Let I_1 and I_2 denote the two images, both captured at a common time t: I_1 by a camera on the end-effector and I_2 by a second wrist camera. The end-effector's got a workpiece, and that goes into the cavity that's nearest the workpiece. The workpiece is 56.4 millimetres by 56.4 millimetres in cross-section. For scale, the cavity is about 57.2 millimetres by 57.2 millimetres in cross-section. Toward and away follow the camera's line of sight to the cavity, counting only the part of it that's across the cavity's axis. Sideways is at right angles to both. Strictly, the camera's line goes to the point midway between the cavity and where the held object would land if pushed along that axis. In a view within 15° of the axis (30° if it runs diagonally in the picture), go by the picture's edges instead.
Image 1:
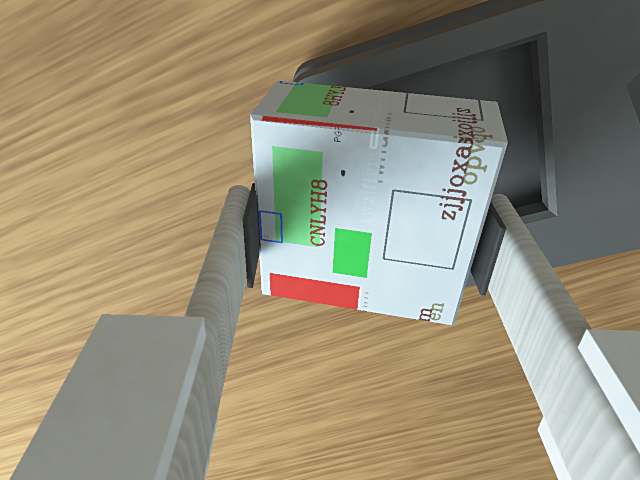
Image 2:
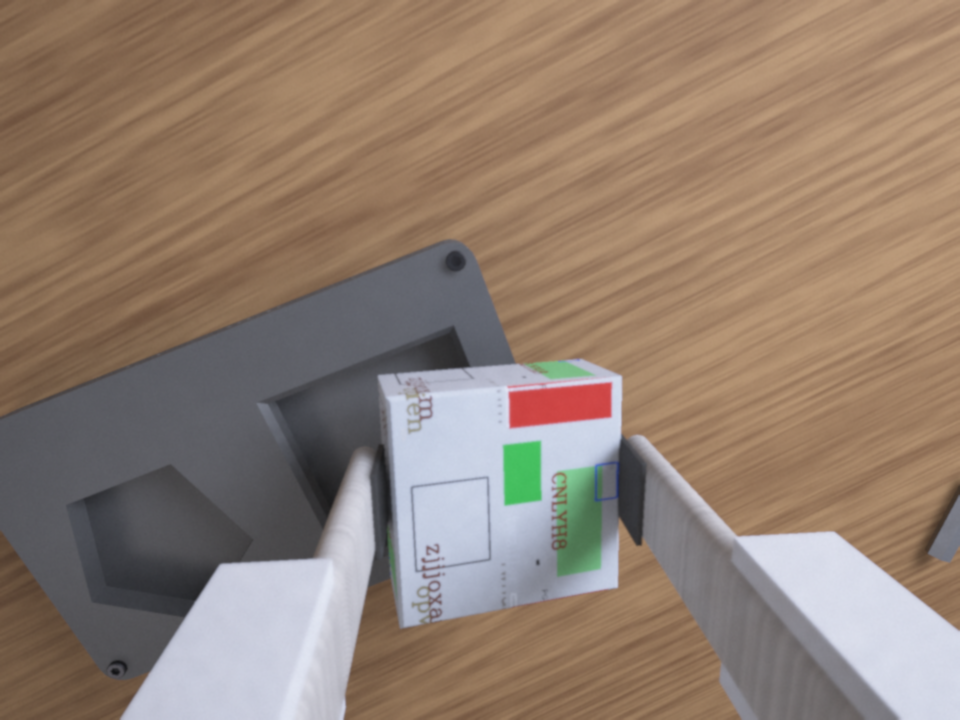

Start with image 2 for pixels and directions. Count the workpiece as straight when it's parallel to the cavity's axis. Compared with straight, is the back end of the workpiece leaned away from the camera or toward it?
Toward the camera

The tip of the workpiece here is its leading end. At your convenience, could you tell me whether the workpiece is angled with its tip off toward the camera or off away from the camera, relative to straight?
Away

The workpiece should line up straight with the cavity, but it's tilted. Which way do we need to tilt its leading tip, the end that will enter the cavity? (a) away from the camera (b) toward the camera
b

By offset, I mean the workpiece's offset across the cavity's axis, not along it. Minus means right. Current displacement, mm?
-26 mm

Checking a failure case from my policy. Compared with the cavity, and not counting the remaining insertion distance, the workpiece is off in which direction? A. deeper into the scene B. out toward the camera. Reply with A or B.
B

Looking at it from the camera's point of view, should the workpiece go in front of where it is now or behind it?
behind

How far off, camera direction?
2 mm too close to the camera.

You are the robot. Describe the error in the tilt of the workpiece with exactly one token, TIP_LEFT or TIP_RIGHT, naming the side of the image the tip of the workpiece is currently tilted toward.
TIP_LEFT

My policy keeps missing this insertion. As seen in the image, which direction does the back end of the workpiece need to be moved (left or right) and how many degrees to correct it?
Left, 10 degrees

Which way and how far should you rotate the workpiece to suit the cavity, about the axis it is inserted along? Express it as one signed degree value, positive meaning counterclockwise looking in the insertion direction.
+20°

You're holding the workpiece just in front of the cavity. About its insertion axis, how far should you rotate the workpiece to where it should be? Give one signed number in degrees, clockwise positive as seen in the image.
-20°

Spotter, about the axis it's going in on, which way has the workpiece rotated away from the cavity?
Clockwise
